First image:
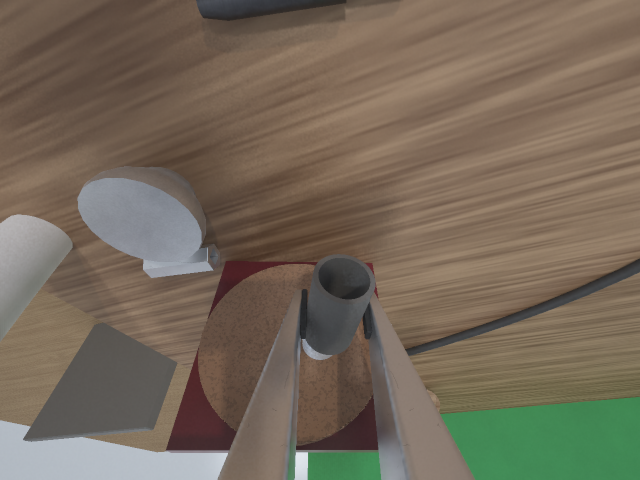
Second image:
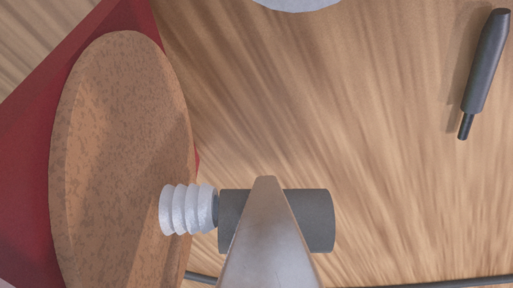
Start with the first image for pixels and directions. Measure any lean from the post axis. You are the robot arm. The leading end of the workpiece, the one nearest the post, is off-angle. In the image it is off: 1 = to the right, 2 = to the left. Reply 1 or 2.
2
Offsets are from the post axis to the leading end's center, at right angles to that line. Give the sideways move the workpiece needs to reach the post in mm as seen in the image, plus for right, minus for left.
-3.1 mm
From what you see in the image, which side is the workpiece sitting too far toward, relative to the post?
The right
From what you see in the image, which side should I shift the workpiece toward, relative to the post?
The left
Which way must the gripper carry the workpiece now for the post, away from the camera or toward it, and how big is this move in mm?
Away from the camera, 3.1 mm.
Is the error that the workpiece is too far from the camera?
No
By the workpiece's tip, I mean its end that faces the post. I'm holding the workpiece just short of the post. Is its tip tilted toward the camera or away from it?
Toward the camera.
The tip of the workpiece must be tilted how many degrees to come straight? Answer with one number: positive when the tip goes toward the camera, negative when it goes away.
-2°
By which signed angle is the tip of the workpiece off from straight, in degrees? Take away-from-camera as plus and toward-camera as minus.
-2°
